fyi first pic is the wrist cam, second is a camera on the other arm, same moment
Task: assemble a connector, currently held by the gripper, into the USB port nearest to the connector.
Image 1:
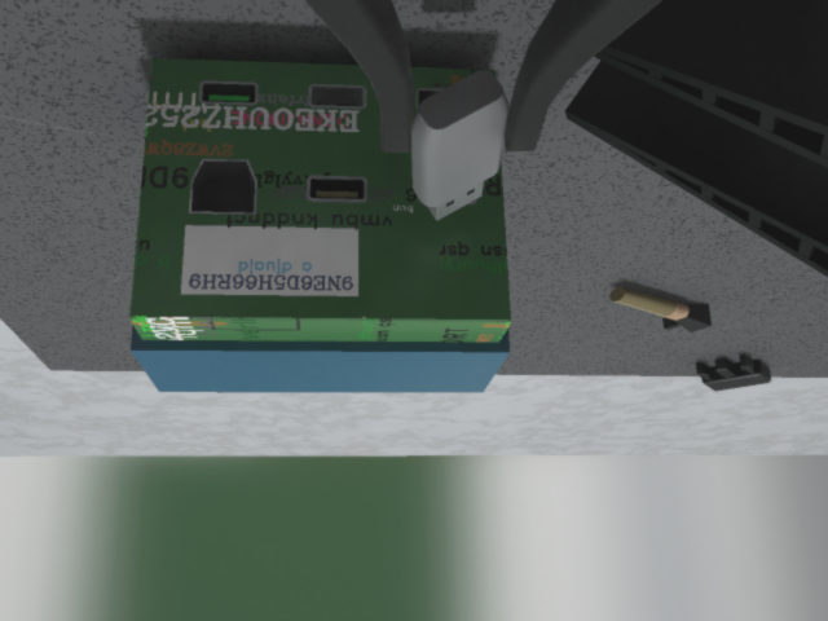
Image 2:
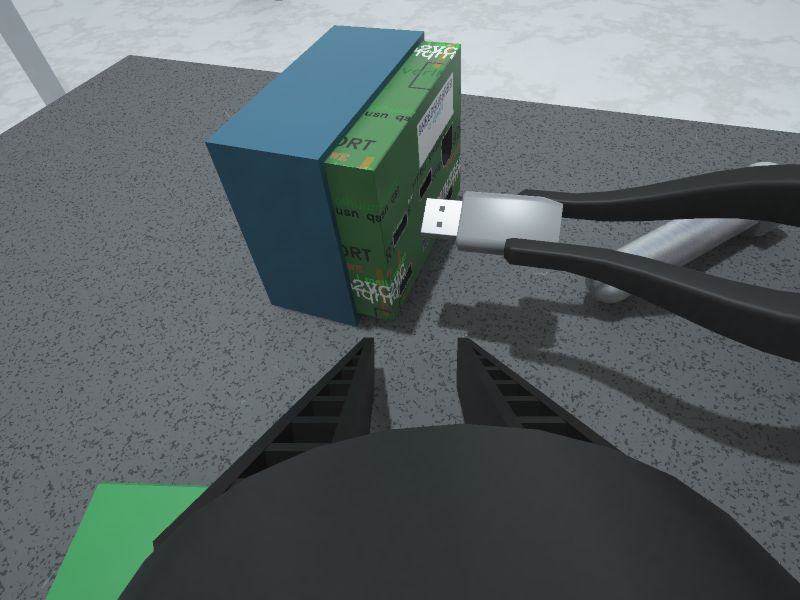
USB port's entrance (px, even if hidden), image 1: (447, 191)
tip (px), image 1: (454, 200)
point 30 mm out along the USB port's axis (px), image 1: (466, 124)
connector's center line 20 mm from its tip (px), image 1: (457, 158)
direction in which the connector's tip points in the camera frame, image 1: [0.01, 0.31, 0.95]
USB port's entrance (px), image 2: (400, 228)
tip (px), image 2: (424, 217)
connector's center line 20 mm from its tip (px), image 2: (486, 223)
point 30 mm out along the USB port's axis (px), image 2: (486, 245)
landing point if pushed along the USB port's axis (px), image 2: (398, 212)
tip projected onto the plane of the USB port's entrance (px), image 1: (449, 218)
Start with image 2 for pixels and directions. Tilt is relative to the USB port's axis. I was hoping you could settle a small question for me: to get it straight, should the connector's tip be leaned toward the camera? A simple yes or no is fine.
No
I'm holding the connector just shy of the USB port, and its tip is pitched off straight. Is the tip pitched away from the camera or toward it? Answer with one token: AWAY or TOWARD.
TOWARD
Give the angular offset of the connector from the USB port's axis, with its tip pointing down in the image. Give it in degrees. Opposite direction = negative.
+5.1
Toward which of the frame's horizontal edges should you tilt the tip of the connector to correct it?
Toward the top edge
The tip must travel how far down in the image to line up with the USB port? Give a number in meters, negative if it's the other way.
+0.005
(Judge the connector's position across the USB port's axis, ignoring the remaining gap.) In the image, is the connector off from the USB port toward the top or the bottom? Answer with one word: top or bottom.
top
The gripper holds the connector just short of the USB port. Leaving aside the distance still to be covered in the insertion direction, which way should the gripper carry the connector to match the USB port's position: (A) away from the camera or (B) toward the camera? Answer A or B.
A
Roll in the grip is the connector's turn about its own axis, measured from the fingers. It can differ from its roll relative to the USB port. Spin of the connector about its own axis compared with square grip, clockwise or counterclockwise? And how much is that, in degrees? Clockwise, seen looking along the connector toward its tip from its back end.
29.6° counterclockwise
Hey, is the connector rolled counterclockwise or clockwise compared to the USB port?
counterclockwise
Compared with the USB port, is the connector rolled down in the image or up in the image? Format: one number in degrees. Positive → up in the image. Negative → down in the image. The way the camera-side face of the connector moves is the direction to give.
-29.5
